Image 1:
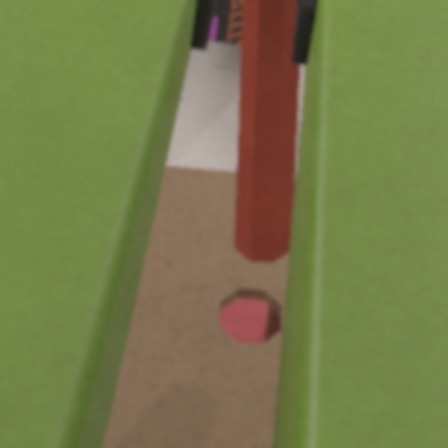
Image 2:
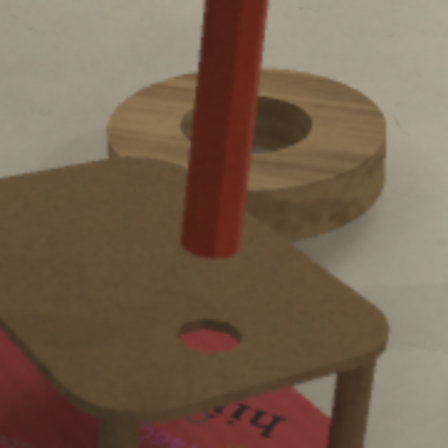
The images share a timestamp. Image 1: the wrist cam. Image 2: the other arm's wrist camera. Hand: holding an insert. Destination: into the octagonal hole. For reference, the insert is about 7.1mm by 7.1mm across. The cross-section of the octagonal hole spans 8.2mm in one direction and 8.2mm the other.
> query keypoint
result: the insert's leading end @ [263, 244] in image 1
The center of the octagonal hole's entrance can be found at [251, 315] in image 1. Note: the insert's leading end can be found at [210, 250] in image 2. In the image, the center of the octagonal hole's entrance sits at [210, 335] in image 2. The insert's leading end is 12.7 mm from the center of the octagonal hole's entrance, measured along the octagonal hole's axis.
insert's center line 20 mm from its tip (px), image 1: [269, 102]
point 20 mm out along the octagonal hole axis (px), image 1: [271, 191]
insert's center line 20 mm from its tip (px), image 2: [226, 96]
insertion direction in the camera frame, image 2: [-0.07, 0.90, 0.44]
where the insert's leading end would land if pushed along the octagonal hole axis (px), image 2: [202, 337]
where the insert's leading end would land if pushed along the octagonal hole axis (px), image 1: [250, 322]
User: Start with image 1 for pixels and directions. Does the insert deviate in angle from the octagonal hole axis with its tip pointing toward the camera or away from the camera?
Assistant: toward
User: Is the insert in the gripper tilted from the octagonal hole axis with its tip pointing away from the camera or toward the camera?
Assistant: toward
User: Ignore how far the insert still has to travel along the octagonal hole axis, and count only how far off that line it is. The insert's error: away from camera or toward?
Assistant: Toward the camera.
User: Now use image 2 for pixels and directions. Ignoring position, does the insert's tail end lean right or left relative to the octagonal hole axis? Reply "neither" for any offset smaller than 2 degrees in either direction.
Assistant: neither
